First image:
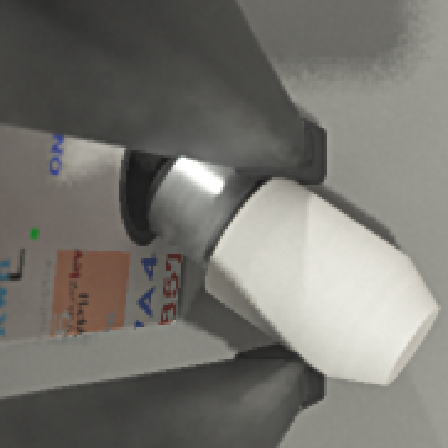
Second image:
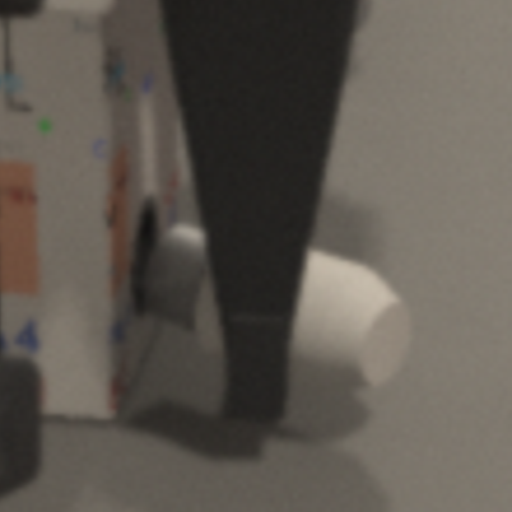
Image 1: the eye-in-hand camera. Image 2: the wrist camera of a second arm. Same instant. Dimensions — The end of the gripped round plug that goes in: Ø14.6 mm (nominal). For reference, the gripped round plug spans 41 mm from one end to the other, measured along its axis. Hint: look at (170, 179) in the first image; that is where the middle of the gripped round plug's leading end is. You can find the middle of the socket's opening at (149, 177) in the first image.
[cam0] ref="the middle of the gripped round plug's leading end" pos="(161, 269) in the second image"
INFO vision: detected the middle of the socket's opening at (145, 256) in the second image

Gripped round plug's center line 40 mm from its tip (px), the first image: (408, 343)
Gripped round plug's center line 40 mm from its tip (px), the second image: (381, 342)
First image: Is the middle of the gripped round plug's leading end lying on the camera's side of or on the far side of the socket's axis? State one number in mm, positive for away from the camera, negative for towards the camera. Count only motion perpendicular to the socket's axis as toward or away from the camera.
+2
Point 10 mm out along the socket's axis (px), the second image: (211, 261)
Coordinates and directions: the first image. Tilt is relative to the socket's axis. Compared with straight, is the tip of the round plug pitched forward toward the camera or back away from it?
The tip is pitched back away from the camera.
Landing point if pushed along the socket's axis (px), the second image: (145, 267)
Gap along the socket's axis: 2 mm
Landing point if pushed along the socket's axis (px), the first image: (154, 178)
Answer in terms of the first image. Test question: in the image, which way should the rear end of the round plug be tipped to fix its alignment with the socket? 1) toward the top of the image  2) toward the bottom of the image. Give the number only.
1
